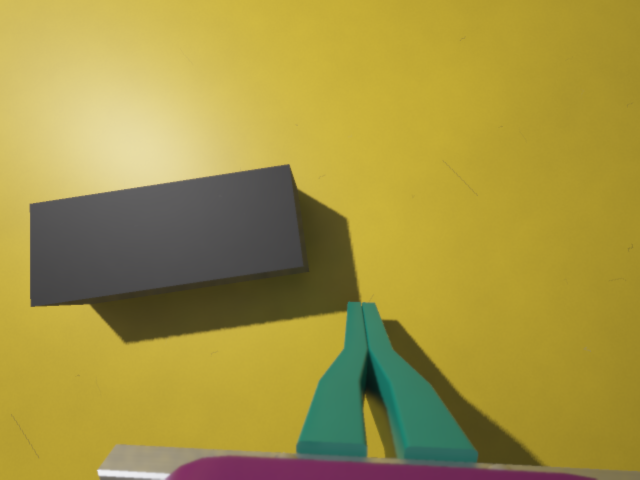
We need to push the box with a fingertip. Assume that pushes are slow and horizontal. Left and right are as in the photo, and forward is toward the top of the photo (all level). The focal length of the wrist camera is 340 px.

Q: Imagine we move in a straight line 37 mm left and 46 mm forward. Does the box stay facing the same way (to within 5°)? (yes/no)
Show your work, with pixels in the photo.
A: The push goes from (360, 323) to (260, 199).
In the photo, it goes mostly up.
The center of mass is at (180, 240). Projected to the push's height, it's at (185, 242).
The push's line passes right of the center of mass.
Pushing up, right of the center of mass, turns it counterclockwise.
Answer: no

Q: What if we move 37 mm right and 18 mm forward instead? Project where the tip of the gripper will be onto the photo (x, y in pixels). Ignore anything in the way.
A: (461, 273)
